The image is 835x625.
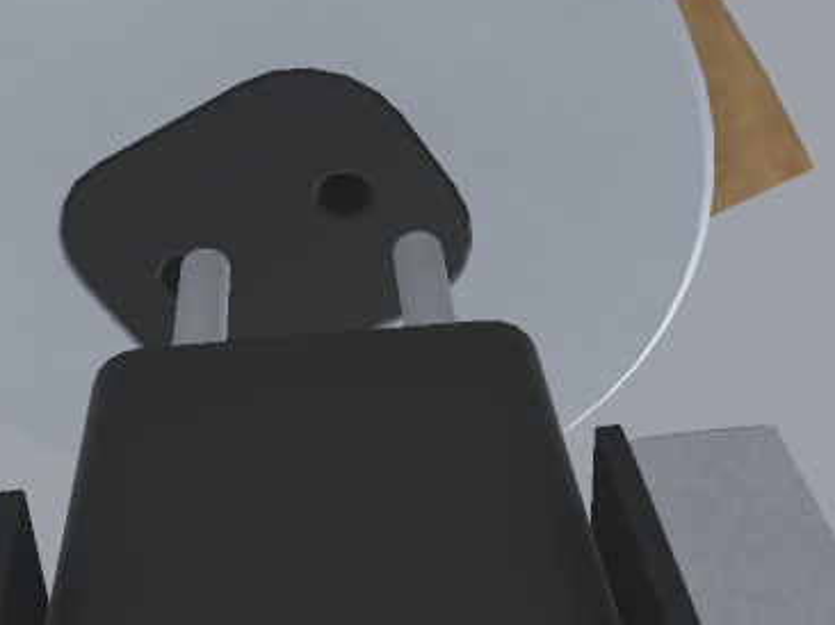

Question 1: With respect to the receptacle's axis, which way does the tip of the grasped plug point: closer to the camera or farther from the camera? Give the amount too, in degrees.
farther, 4.3°
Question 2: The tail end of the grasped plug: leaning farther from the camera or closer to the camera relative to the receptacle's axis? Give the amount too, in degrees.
closer, 4.3°
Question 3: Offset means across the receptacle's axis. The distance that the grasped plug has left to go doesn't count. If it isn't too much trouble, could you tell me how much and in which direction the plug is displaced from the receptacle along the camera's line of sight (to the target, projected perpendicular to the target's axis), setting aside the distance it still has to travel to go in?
4.9 mm toward the camera
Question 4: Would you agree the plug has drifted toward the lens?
Yes
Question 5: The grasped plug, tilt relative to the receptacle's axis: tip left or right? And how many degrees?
left, 6.0°
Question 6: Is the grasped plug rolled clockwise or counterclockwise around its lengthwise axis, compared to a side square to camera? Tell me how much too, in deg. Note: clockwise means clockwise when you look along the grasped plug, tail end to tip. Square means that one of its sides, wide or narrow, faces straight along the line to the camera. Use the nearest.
counterclockwise, 1.3°
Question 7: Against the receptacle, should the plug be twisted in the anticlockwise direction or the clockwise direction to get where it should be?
anticlockwise
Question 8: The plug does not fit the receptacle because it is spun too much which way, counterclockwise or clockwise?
clockwise
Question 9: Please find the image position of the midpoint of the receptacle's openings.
x=262, y=238
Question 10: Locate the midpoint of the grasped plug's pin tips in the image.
x=311, y=256
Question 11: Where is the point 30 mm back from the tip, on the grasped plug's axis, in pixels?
x=325, y=527
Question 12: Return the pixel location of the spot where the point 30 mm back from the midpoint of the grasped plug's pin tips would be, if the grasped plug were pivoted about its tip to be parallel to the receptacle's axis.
x=274, y=545
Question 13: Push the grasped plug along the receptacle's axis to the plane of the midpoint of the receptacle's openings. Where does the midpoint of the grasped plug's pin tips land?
x=318, y=205
